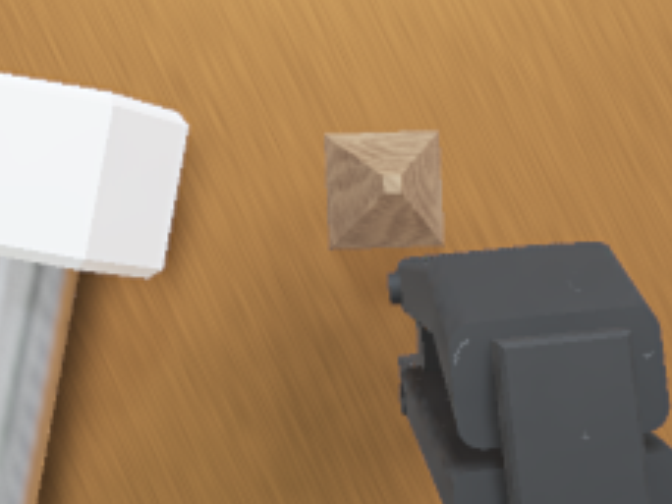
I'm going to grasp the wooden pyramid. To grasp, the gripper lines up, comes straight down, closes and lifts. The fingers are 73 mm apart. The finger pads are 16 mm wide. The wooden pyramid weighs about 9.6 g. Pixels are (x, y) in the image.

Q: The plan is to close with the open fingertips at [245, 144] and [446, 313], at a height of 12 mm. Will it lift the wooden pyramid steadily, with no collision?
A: No.
